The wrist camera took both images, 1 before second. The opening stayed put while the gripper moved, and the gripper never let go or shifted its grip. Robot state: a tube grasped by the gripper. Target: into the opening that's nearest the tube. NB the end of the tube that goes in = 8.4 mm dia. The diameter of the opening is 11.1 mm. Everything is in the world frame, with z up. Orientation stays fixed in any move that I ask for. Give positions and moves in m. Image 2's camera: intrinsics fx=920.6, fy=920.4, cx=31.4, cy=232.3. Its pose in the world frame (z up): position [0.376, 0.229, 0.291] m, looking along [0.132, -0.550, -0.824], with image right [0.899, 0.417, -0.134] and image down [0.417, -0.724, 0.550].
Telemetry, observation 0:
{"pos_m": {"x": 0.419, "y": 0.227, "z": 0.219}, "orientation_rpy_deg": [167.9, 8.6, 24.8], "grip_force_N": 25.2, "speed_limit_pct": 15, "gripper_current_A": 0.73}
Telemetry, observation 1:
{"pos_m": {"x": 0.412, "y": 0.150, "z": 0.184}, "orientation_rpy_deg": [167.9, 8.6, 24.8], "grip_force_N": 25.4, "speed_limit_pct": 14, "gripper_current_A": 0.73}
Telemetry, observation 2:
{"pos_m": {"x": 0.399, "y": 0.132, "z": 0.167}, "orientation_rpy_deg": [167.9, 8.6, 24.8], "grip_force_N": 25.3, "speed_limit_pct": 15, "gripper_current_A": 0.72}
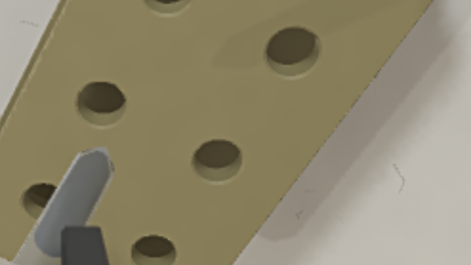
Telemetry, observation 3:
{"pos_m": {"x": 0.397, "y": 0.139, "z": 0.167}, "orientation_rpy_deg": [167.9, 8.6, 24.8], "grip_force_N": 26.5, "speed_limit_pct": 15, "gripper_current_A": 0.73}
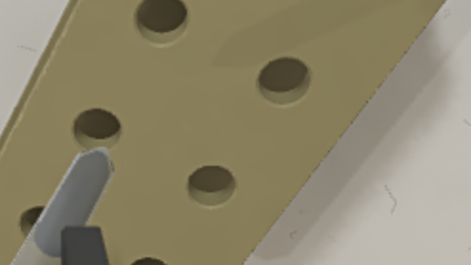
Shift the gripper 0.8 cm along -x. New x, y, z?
{"x": 0.389, "y": 0.139, "z": 0.167}

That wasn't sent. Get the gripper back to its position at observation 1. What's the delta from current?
{"x": 0.015, "y": 0.011, "z": 0.017}
